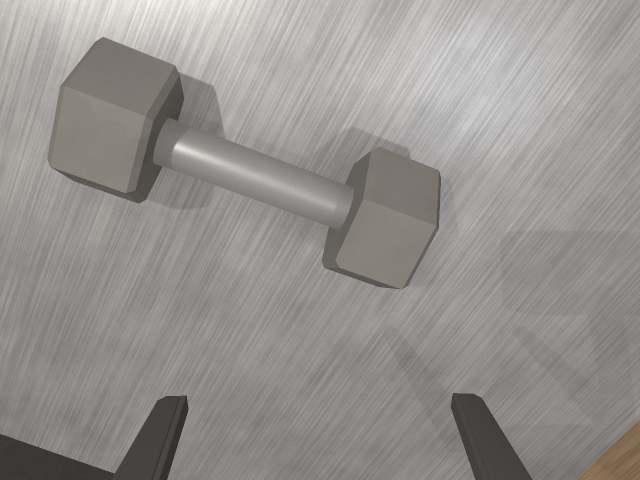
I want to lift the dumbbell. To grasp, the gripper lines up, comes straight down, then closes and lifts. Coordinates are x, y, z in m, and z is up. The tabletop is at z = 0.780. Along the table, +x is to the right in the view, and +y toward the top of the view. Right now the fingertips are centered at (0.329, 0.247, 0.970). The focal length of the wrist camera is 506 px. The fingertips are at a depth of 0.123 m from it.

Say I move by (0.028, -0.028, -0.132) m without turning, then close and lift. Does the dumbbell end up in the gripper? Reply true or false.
false

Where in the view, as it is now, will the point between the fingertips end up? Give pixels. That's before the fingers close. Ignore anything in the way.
(371, 257)

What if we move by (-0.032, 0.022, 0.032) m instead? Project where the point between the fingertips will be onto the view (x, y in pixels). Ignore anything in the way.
(128, 435)

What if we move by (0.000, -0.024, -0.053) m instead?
(318, 347)

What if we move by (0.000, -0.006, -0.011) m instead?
(319, 390)

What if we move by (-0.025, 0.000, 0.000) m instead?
(217, 401)
